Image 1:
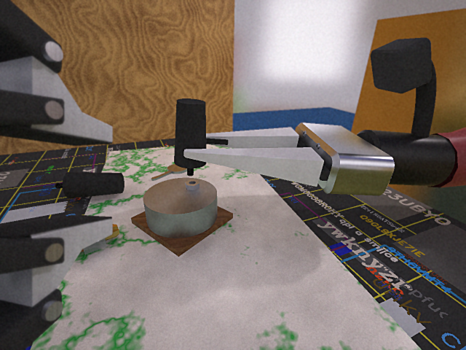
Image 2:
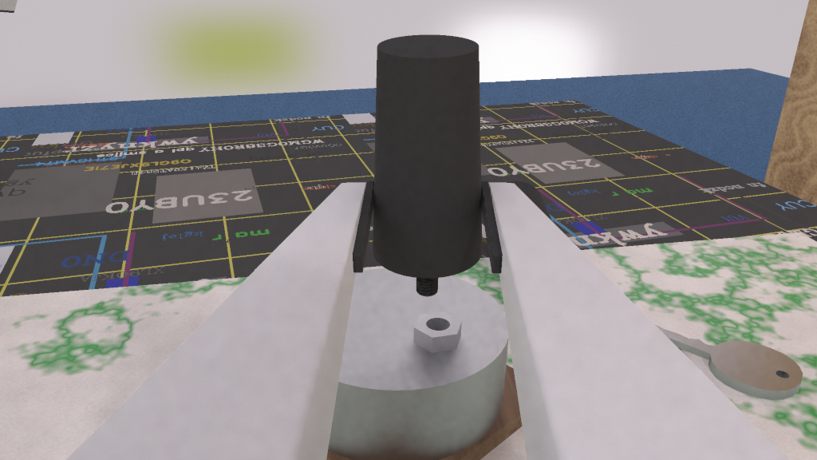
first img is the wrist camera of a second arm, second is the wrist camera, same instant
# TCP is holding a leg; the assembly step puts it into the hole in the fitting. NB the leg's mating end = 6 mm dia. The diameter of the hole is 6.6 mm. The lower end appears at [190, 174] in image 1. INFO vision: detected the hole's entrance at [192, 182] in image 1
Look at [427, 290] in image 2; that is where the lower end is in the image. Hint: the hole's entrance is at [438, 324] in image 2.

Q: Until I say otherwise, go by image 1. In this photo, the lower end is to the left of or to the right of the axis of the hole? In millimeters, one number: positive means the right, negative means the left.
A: -1.4
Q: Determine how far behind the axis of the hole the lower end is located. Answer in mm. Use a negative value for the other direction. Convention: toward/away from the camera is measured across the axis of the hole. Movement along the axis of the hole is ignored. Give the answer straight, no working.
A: -3.1
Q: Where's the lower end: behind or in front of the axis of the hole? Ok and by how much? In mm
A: 3.1 mm in front
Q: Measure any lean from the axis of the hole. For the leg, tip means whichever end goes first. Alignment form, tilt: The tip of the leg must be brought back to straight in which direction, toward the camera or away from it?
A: The tip must be brought back 2° toward the camera.
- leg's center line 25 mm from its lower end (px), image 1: [190, 149]
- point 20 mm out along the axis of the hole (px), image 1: [191, 163]
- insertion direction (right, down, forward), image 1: [-0.02, 0.90, 0.44]
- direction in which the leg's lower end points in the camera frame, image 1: [-0.10, 0.88, 0.46]
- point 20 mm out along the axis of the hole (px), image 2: [440, 259]
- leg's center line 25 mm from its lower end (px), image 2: [427, 207]
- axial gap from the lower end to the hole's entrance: 9.8 mm
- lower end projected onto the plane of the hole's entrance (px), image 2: [426, 321]
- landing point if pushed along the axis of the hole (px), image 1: [190, 184]
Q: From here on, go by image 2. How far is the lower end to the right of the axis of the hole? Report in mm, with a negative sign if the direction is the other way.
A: -3.3
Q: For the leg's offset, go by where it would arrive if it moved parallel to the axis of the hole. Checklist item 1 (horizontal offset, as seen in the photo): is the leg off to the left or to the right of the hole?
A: Left
